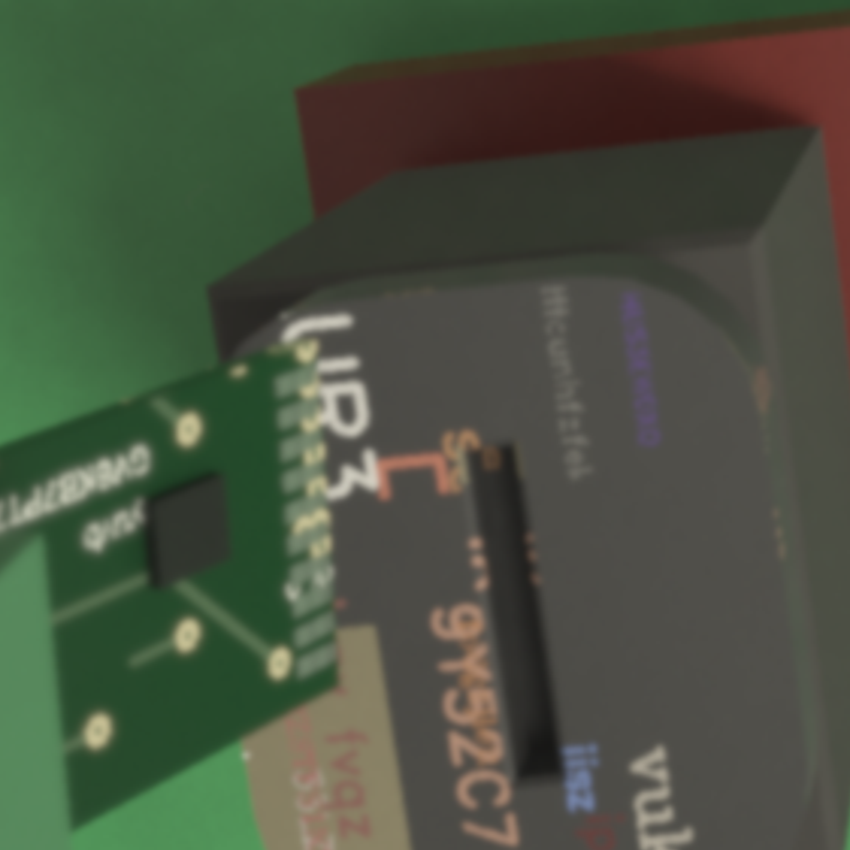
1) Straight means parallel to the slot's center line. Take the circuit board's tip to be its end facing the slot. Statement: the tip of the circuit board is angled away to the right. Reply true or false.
true

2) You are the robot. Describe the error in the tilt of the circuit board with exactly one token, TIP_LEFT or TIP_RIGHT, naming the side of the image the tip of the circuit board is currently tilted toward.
TIP_RIGHT

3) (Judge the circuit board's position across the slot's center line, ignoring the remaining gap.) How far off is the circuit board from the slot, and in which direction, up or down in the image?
12.8 mm up

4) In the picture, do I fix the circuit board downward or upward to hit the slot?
Fix it downward in the picture.

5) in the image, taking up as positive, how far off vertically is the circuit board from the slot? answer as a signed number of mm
+12.8 mm

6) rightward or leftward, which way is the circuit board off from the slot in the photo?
leftward

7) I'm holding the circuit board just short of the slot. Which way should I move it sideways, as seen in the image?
Right.

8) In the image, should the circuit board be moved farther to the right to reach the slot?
Yes

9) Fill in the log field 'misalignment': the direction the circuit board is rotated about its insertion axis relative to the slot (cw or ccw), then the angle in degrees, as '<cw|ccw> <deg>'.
cw 7.0

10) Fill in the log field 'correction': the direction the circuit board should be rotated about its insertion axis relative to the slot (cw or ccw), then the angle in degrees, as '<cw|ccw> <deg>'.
ccw 7.0

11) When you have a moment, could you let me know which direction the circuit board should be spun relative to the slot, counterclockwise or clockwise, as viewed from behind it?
Counterclockwise

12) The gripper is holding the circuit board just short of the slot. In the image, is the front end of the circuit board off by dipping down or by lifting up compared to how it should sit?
up

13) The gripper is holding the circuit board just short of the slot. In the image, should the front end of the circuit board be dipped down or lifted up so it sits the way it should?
down

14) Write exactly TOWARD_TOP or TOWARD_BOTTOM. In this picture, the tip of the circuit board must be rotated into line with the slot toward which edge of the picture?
TOWARD_BOTTOM
